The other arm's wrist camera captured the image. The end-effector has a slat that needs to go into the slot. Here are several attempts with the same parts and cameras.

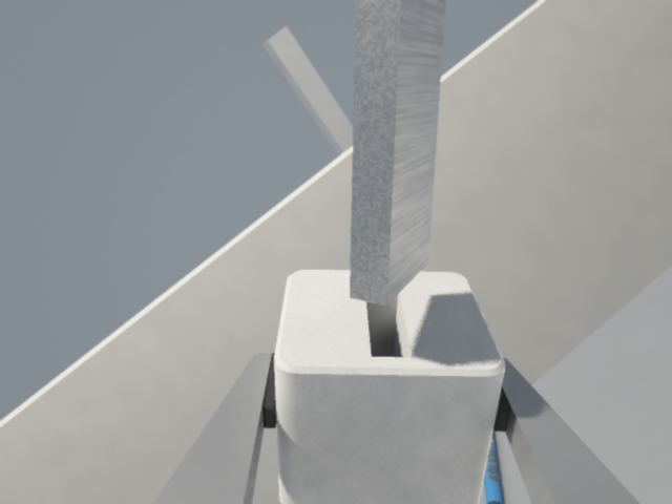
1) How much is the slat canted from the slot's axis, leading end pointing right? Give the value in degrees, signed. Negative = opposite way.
1
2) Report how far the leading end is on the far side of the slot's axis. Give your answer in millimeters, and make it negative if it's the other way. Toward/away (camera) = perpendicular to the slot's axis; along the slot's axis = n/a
-3
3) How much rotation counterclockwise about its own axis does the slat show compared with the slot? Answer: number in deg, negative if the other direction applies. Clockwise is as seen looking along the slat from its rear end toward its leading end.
-25
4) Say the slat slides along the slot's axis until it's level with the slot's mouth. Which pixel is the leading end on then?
(389, 326)

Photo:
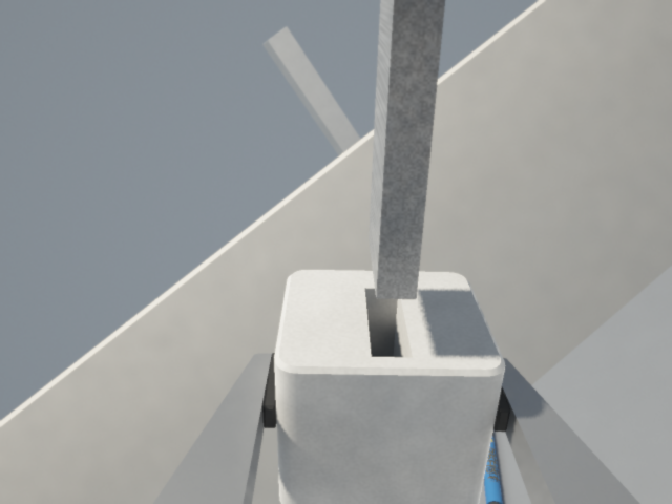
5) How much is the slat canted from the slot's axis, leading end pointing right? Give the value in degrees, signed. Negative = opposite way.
0
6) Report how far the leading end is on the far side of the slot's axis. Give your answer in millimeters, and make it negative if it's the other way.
0
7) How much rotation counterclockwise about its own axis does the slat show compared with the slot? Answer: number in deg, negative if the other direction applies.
0
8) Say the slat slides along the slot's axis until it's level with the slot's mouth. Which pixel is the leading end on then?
(386, 319)

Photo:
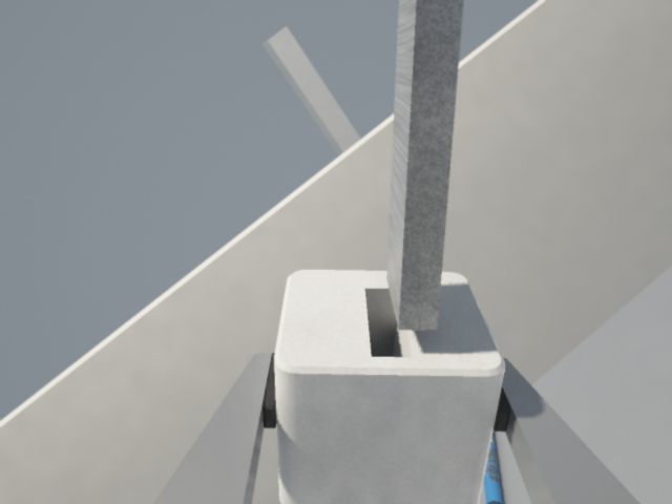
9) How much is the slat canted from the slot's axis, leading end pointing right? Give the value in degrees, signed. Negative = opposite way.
1
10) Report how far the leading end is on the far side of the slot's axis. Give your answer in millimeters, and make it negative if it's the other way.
1
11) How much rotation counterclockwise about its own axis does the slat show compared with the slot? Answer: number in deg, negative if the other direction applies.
0
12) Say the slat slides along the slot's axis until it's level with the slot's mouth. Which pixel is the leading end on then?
(407, 317)
